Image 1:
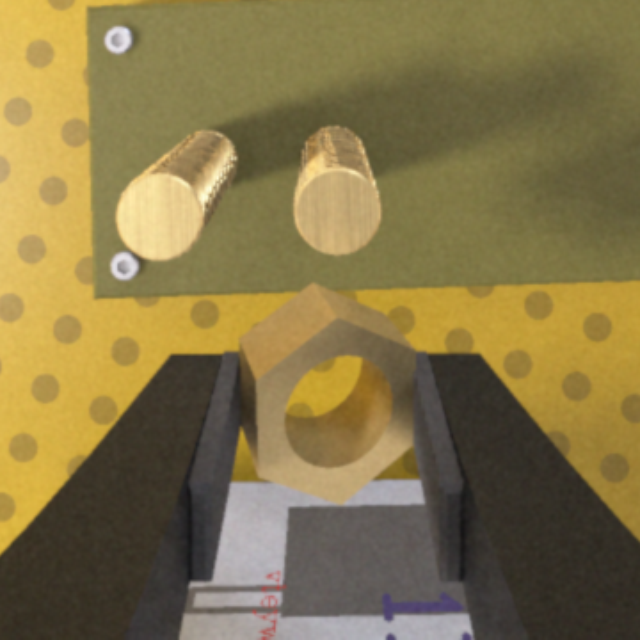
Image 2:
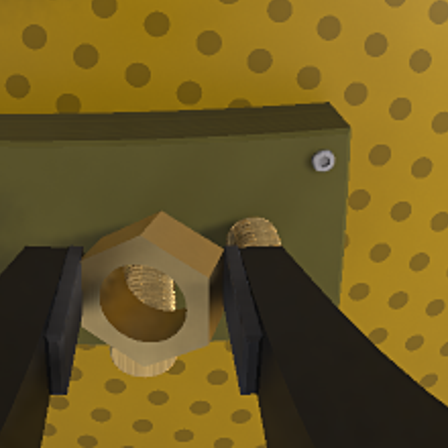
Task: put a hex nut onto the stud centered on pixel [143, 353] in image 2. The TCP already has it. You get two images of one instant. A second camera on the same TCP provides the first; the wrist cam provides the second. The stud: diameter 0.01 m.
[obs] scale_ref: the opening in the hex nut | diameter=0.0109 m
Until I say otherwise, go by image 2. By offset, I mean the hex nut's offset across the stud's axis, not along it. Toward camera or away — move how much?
15.6 mm away from the camera.
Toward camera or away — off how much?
15.6 mm toward the camera.
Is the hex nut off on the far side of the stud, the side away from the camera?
No
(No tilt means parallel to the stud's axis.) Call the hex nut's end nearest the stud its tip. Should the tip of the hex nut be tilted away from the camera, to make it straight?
No
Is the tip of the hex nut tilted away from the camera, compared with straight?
Yes
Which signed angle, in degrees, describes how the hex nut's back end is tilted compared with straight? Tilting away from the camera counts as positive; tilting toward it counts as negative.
-5°
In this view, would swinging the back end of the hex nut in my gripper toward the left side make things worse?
Yes
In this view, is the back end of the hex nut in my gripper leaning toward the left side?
Yes
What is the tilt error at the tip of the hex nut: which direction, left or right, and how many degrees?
Right, 18°
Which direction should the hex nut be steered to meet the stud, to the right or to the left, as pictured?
It should be steered to the left.
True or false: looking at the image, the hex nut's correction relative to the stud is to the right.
False
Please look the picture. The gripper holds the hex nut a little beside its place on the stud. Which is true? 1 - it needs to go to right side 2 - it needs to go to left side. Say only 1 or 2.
2
